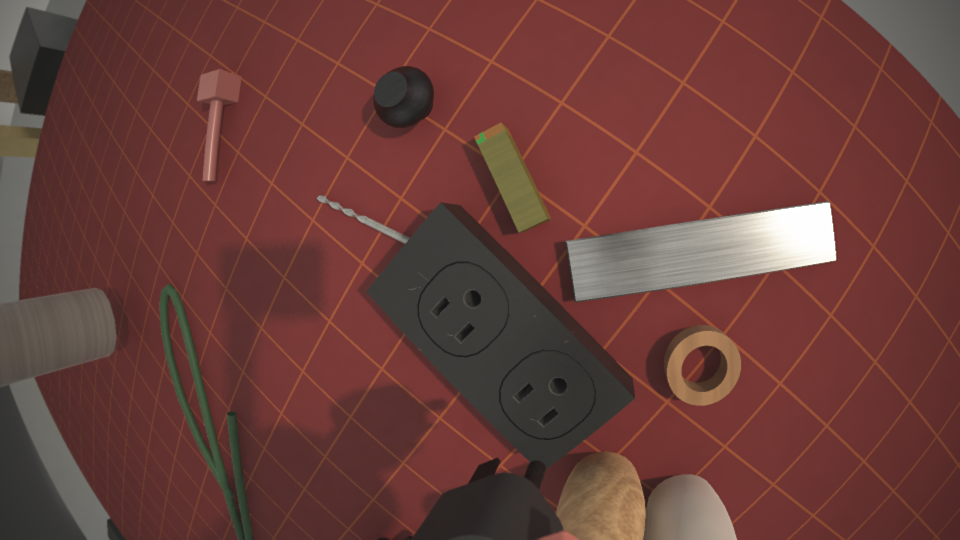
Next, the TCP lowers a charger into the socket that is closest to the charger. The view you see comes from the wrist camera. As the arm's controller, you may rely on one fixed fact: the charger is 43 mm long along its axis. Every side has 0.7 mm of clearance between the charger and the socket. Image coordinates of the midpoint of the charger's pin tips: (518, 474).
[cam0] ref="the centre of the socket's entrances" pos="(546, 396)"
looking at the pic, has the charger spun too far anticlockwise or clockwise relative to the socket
clockwise

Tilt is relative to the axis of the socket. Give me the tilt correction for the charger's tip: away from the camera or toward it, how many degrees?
Away from the camera, 2°

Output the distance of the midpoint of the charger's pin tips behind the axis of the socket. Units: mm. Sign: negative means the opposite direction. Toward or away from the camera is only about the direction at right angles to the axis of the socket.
5

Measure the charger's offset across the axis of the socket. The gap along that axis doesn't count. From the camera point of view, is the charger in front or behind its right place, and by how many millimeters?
Behind, 5 mm

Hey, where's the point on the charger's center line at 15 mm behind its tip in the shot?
(504, 508)

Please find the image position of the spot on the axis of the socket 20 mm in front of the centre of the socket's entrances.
(536, 420)

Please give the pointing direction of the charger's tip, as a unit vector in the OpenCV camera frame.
[0.30, -0.13, 0.95]

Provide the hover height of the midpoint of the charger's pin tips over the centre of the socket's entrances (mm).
44

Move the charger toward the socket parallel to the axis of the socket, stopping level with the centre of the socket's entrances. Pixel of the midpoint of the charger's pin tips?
(544, 410)

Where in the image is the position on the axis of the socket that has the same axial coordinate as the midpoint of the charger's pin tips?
(520, 457)

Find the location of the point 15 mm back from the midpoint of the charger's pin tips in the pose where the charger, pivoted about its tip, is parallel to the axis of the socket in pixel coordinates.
(504, 506)
